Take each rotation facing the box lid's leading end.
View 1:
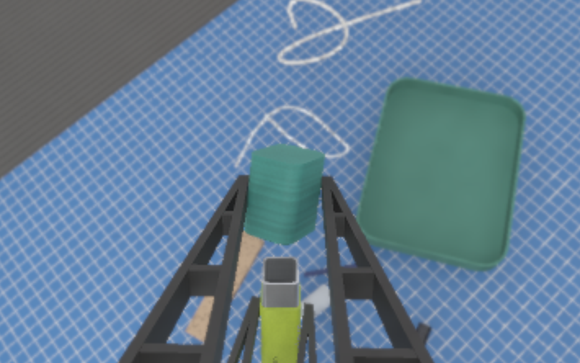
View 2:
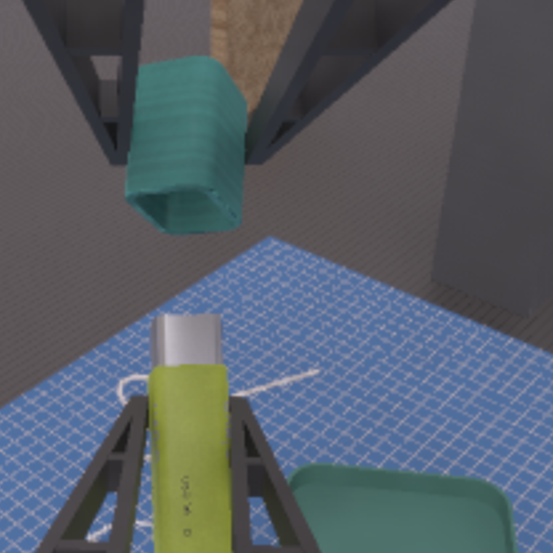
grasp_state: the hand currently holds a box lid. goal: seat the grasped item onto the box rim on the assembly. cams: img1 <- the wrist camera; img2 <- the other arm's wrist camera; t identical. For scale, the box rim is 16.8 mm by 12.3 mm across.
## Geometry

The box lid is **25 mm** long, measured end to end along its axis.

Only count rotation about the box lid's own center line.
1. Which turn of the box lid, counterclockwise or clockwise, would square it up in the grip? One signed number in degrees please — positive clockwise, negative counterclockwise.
27

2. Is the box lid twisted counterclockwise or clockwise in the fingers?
Counterclockwise
